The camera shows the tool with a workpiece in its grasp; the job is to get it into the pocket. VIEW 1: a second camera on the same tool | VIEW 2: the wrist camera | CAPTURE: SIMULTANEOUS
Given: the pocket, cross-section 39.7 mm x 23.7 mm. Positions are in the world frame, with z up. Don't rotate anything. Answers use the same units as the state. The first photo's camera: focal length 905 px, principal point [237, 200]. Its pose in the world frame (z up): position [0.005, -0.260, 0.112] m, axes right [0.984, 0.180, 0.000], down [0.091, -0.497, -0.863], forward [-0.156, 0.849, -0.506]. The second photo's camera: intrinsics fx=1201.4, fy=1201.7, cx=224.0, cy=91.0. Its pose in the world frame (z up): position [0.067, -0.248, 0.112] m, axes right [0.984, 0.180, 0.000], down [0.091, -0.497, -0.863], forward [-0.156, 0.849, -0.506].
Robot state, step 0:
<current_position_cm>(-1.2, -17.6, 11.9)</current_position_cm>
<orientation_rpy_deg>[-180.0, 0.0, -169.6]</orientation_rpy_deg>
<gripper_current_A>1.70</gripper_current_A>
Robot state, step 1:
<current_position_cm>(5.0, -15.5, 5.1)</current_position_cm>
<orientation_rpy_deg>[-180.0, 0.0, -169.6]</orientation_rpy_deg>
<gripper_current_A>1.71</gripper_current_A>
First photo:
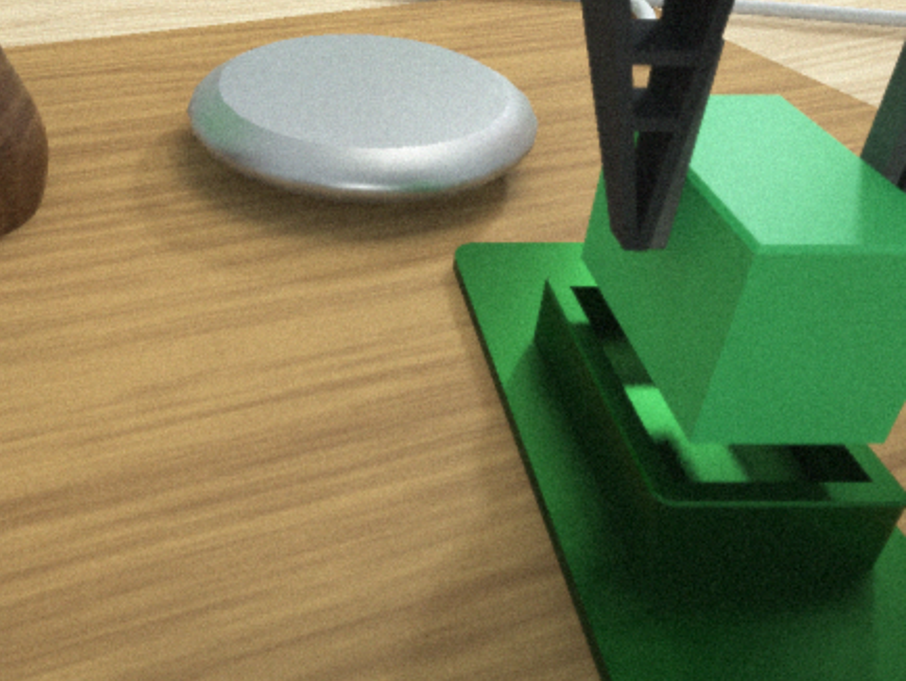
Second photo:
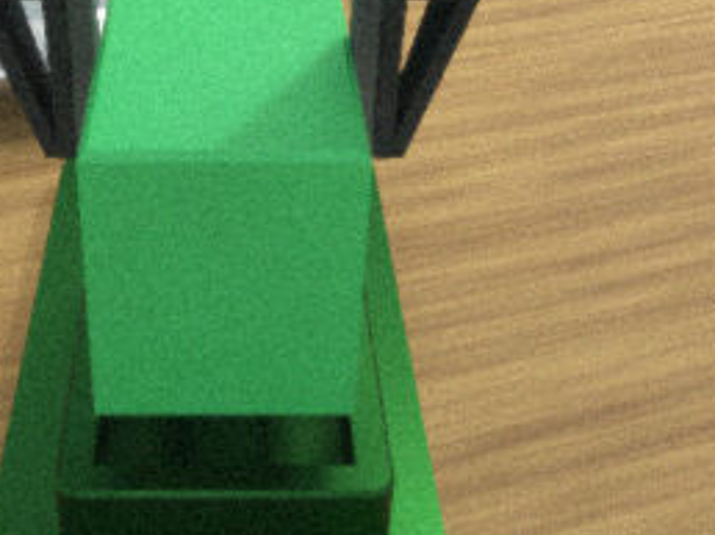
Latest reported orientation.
[-180.0, 0.0, -169.6]

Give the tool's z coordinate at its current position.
5.1 cm

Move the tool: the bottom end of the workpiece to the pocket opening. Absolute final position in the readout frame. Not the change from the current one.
(5.0, -15.5, 4.6)
